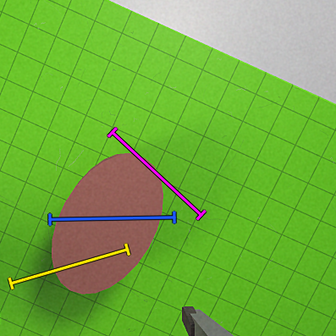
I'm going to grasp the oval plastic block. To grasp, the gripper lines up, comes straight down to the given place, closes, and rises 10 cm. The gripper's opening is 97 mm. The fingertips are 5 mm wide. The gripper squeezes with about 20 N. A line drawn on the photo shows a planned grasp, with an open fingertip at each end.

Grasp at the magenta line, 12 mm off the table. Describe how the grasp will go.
It slips out as the fingers close.
